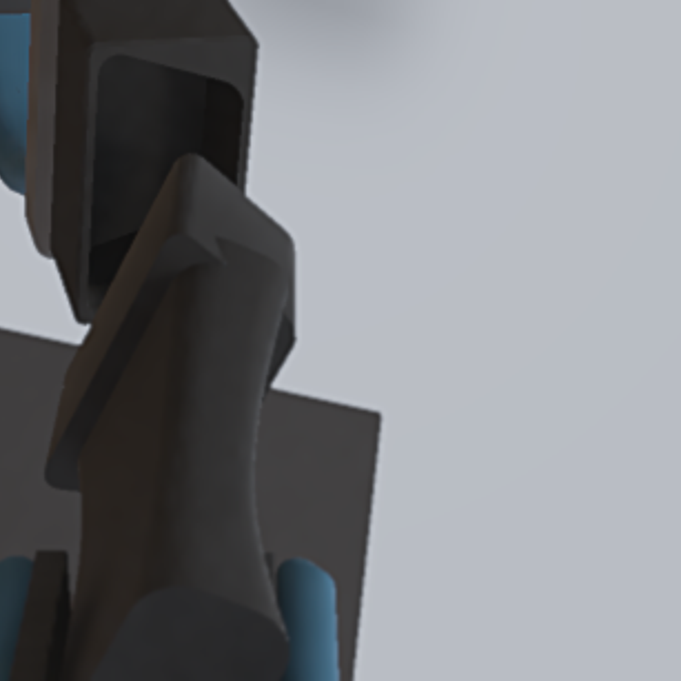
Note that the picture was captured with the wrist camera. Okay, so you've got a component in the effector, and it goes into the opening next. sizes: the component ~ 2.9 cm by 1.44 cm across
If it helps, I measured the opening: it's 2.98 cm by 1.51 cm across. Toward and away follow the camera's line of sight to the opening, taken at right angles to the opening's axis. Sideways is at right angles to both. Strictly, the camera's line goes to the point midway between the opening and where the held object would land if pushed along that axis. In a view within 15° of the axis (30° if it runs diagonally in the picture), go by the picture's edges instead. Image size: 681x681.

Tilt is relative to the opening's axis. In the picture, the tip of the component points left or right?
right

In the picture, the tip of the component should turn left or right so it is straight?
left

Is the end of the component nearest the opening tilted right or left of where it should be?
right

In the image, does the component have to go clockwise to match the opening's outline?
No.

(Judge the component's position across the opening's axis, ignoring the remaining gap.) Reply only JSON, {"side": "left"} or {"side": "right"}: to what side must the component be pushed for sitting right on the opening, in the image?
{"side": "right"}

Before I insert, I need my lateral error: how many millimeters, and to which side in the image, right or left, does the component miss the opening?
2.7 mm, left

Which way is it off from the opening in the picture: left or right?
Left

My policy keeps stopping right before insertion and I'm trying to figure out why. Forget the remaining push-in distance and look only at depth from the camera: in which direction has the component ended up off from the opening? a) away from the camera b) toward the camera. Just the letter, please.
a

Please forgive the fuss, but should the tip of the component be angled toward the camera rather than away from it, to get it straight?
Yes
